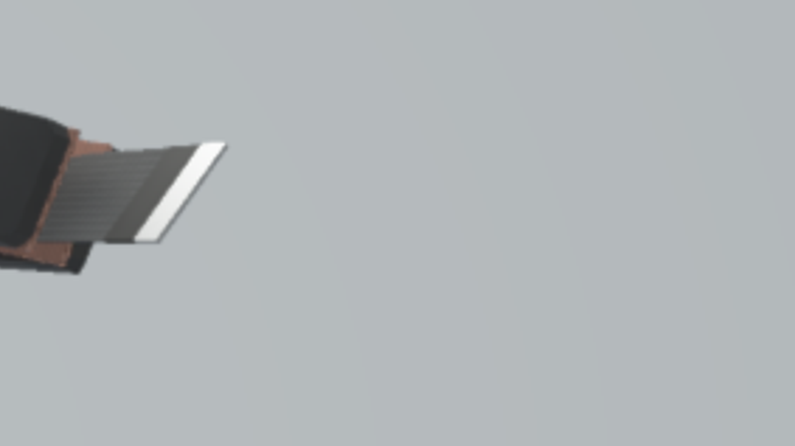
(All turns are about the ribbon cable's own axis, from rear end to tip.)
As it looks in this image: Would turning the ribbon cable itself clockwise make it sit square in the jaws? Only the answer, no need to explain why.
No
